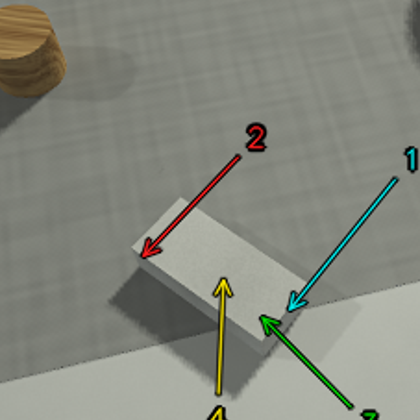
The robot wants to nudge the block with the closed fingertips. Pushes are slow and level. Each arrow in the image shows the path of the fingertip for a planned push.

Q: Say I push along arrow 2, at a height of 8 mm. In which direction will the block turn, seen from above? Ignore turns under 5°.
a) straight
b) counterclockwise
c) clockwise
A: b
